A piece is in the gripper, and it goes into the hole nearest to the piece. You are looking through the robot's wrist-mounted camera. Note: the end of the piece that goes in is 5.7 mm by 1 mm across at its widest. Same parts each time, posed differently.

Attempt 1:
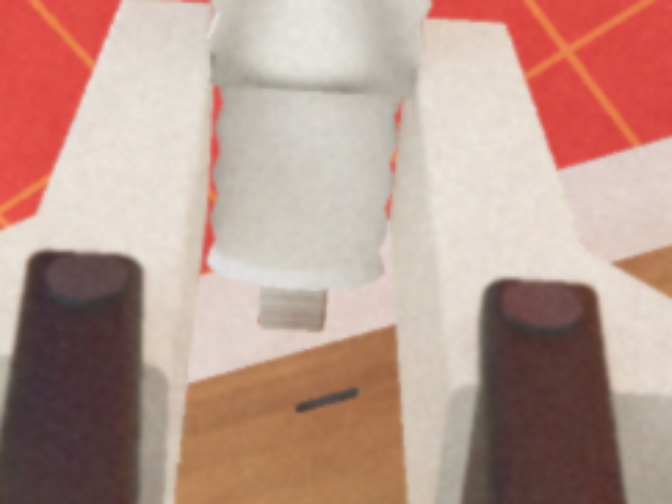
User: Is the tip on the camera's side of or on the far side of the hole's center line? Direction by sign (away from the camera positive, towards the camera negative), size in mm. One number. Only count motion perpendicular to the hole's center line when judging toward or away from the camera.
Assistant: -2
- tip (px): (291, 327)
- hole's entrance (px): (327, 400)
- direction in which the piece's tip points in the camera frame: [-0.08, 0.89, 0.45]

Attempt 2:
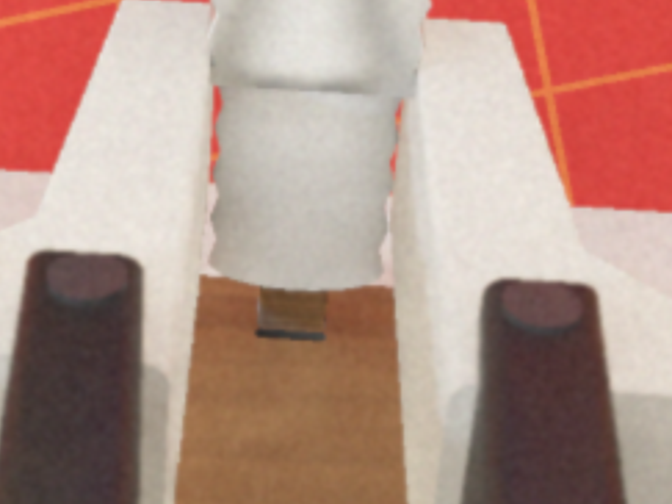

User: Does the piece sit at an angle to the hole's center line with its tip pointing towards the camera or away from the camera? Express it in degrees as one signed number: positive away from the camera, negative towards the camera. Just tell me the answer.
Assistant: 0

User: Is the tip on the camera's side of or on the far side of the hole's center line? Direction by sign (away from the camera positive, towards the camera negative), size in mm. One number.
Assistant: 0
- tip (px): (291, 327)
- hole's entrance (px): (290, 334)
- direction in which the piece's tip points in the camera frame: [-0.08, 0.89, 0.45]
